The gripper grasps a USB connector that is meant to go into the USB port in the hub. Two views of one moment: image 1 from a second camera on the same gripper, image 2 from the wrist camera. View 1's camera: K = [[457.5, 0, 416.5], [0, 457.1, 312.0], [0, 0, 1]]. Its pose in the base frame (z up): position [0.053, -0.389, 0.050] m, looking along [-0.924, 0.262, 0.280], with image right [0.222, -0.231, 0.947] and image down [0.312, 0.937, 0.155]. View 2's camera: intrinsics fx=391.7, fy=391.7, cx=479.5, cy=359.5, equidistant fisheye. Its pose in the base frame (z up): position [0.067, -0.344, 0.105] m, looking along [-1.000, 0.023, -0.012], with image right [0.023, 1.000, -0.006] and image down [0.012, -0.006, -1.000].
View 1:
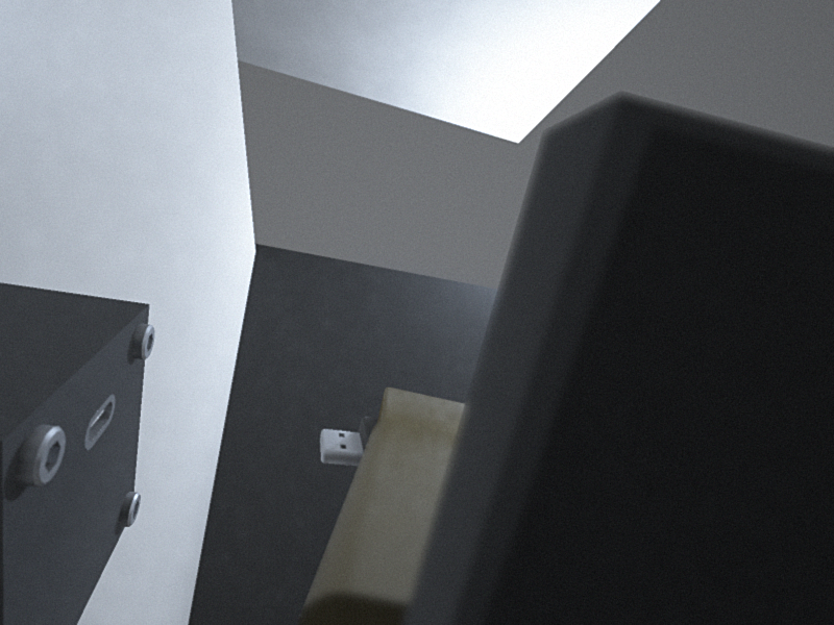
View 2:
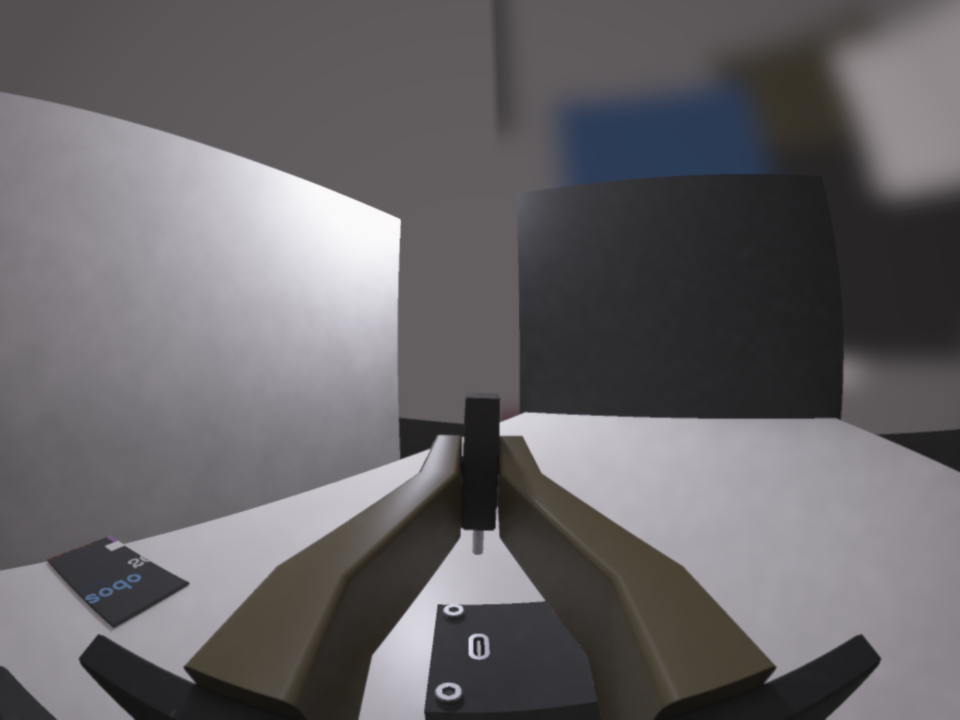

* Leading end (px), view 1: [321, 445]
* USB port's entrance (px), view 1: [100, 420]
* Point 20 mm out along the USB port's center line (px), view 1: [235, 431]
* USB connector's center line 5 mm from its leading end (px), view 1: [350, 447]
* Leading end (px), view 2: [477, 547]
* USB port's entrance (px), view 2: [478, 646]
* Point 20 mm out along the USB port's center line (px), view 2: [478, 591]
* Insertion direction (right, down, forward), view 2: [0.01, 1.00, 0.01]
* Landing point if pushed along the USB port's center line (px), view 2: [478, 651]
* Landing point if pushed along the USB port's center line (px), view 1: [94, 428]

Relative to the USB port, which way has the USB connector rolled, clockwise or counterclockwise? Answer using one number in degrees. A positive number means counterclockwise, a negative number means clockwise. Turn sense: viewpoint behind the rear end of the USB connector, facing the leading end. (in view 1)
-1.4

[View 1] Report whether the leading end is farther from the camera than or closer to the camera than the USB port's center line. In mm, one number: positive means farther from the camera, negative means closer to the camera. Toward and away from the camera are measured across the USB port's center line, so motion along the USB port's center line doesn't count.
-2

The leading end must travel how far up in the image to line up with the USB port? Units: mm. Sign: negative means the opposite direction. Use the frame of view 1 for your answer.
+1

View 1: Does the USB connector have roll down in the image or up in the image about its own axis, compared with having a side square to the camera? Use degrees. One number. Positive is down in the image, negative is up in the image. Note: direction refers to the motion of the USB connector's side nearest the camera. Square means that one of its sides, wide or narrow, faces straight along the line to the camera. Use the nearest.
+31.9
